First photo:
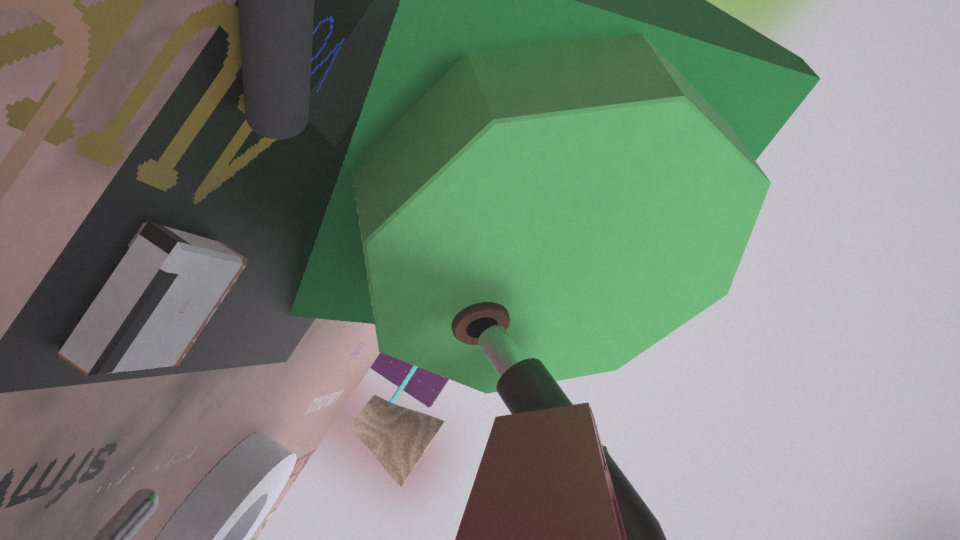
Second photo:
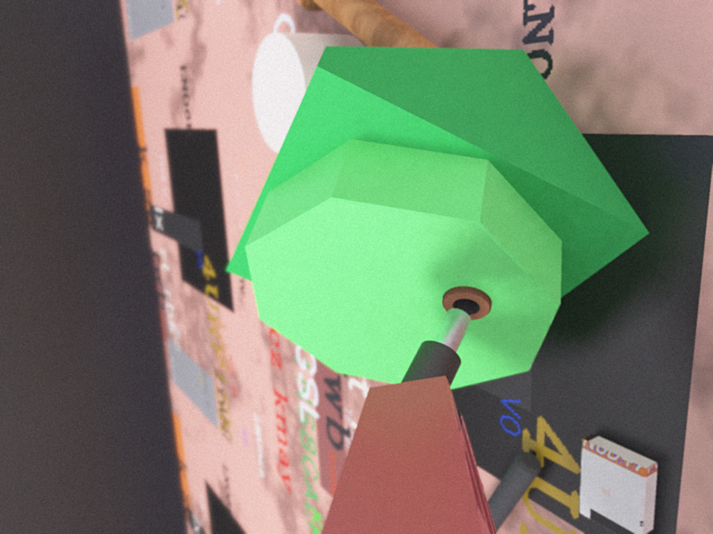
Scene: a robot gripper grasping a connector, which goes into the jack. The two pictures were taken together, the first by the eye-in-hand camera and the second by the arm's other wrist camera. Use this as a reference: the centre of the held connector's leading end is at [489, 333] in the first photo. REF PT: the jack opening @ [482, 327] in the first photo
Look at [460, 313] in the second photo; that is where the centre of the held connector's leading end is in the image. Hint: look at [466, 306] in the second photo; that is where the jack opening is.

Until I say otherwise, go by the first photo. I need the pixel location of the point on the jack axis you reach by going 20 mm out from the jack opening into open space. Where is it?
[508, 422]
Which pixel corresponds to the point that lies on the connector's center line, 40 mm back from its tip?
[618, 519]
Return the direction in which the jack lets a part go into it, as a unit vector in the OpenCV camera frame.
[-0.21, -0.72, 0.66]
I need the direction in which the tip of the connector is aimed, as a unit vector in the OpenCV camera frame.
[-0.46, -0.63, 0.63]
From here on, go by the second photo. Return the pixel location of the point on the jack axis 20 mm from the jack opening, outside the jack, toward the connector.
[455, 388]
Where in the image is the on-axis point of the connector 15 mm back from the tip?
[432, 369]
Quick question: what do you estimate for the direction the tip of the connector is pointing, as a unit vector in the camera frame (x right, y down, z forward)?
[0.46, -0.72, 0.52]
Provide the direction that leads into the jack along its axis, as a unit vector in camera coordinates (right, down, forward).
[0.21, -0.77, 0.61]
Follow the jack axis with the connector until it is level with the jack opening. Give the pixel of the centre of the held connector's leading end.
[461, 306]
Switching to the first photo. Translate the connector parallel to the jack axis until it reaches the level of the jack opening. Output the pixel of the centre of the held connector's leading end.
[487, 325]
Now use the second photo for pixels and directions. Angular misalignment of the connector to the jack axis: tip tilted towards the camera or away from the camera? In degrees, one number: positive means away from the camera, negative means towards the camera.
-2
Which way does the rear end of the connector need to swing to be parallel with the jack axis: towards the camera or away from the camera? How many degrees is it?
Towards, 2 degrees
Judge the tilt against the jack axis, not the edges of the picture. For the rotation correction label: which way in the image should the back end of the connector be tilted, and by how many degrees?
Right, 15°
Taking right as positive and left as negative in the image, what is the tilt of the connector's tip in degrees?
15°
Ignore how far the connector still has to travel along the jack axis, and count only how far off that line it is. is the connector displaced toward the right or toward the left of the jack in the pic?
toward the left
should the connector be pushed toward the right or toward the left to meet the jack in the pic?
toward the right
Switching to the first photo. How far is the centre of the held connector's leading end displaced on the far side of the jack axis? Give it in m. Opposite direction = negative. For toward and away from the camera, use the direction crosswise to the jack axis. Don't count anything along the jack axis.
-0.0002
